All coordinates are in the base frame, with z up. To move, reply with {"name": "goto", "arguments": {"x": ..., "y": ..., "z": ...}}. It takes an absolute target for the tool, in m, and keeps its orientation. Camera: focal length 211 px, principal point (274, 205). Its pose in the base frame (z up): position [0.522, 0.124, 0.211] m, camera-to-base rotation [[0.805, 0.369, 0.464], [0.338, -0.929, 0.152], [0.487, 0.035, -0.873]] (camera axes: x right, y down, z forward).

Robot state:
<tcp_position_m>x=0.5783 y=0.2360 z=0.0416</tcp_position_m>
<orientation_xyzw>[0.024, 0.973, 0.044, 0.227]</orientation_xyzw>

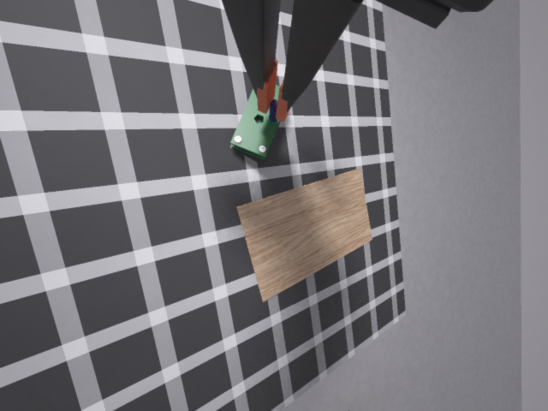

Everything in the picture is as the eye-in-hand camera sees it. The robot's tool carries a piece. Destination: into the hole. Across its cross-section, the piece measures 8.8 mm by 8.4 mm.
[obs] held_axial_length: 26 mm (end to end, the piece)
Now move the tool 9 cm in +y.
{"name": "goto", "arguments": {"x": 0.5783, "y": 0.3260, "z": 0.0416}}
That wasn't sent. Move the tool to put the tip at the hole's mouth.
{"name": "goto", "arguments": {"x": 0.5672, "y": 0.2307, "z": 0.0340}}
